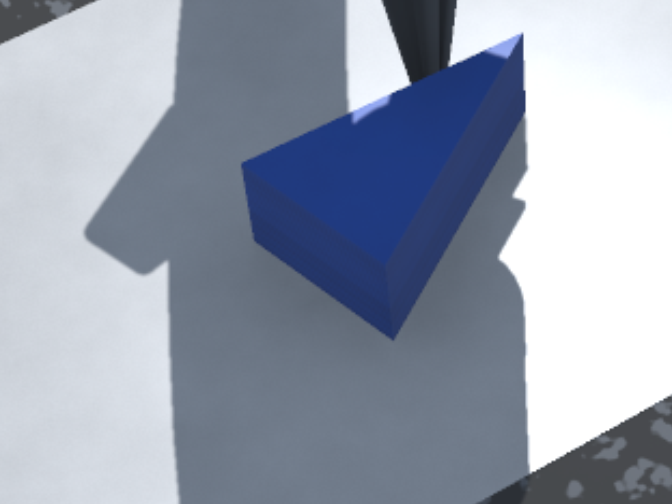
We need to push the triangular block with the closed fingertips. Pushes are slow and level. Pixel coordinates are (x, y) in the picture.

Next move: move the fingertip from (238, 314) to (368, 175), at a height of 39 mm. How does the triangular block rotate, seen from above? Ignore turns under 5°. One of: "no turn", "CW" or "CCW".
no turn
